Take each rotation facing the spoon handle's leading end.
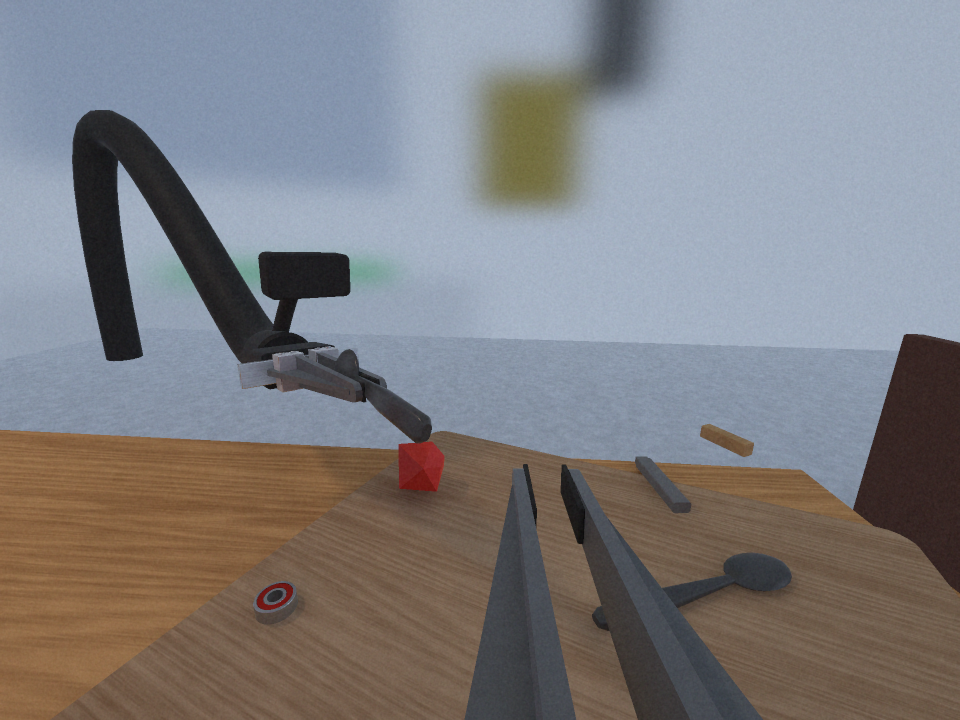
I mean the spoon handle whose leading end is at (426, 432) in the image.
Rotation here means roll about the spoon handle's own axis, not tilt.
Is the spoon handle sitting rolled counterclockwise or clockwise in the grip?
Clockwise

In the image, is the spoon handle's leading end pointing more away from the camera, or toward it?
Toward

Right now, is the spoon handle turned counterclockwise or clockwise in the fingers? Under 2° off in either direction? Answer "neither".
Clockwise
